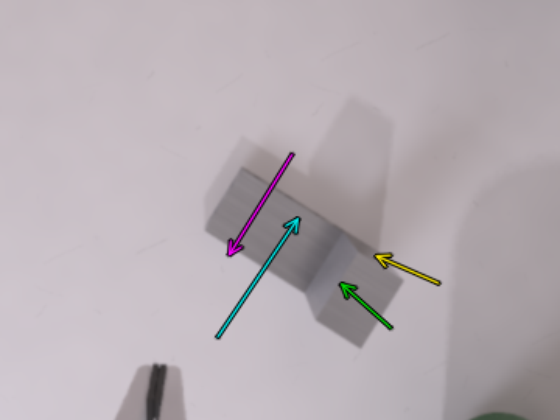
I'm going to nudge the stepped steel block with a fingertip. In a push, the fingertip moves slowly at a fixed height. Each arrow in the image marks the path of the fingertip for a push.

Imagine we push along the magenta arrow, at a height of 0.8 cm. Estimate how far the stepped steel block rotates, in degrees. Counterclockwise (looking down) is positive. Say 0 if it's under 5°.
44
